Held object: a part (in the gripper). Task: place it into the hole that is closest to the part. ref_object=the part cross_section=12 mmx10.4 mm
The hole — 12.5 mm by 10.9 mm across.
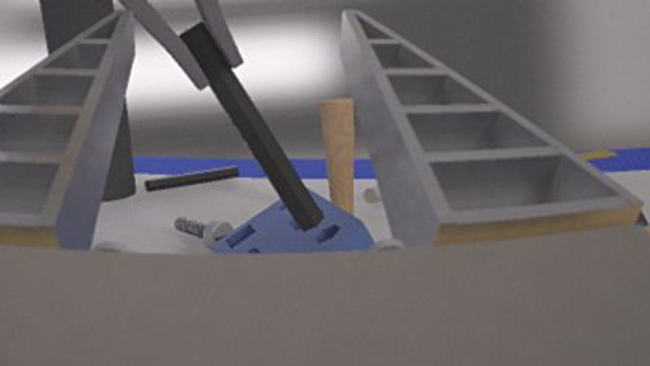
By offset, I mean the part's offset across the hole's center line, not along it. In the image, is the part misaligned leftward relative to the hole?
Yes
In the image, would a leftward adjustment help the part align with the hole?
No
